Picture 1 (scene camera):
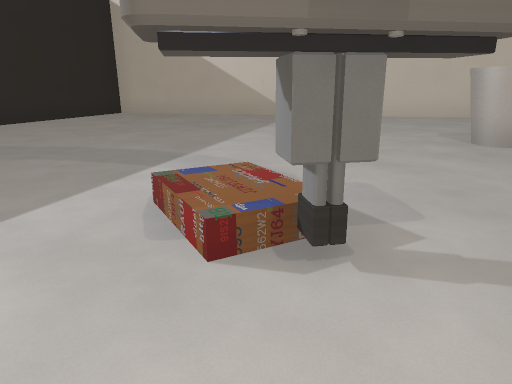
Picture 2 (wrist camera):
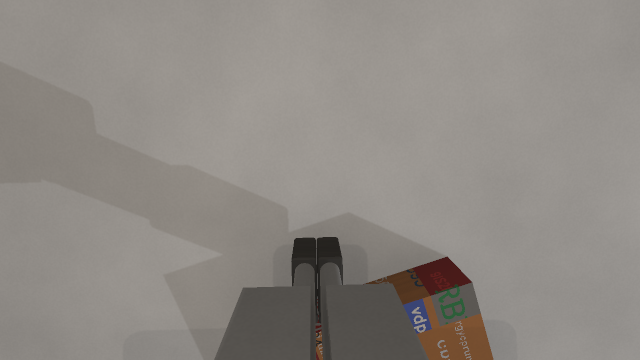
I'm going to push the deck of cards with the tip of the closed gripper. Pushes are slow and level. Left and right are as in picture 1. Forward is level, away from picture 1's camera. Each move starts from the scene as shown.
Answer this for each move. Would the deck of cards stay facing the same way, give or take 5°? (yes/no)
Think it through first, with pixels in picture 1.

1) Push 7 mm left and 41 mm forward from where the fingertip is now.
Center of mass: (232, 198)
Path: (320, 235) to (294, 206)
Looking along the push, its line passes 32 mm right of the center of mass.
Pushing on the right turns it counterclockwise.
Answer: no

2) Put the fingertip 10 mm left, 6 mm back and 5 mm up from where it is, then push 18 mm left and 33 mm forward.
Center of mass: (232, 198)
Path: (298, 229) to (256, 205)
The line of the push goes through the center of mass.
That leaves almost no lever to turn it.
Answer: yes
